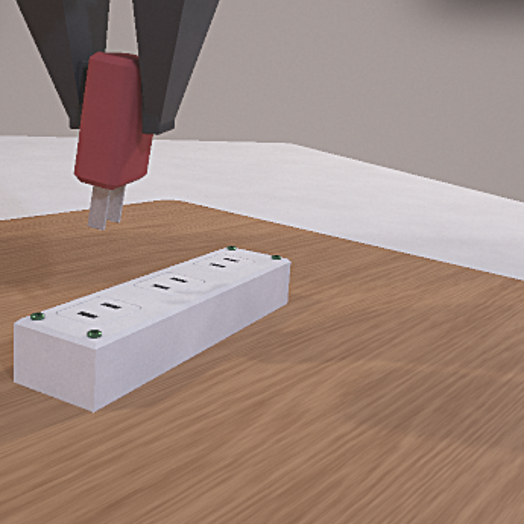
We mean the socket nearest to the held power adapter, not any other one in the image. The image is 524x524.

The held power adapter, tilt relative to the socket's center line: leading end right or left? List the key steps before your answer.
Leading end at (104, 224)
50 mm back along its center line: (124, 91)
If it were straight, that would be at (108, 88)
The difference has a component of 15.9 px right
At about 2.87 px/mm, that's 15.9 / 2.87 = 5.5 mm
Its rear end leans asin(5.5 / 50) = 6° that way, so its leading end points left
Final answer: left
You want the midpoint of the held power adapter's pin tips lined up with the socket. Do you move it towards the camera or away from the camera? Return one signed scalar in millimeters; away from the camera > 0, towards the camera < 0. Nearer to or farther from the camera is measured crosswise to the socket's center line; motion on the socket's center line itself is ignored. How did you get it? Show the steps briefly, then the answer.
Leading end at (104, 224), socket at (99, 310)
Gap along the axis ≈ 29.8 mm
Pushed straight in, it lands at (101, 301)
Its miss has a component of 8.8 px away from the camera
Scale that way ≈ 0.9 px/mm
Offset = 8.8 / 0.9 = 9.8 mm
Final answer: -9.8
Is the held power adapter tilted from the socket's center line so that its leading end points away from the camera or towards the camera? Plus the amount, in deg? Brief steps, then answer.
If it were straight, the held power adapter would be seen about 77° from end-on
It's seen about 72° from end-on
Its rear end leans 77 - 72 = 5° towards the camera, so its leading end points away from the camera
Final answer: 5° away
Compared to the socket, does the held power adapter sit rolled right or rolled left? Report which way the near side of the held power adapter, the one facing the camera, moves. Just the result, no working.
right
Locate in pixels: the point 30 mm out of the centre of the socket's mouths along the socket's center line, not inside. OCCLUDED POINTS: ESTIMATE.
(101, 230)
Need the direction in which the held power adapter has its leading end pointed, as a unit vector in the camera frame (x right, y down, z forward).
[-0.19, 0.95, 0.25]
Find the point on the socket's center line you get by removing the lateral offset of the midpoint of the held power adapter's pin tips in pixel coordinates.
(101, 230)
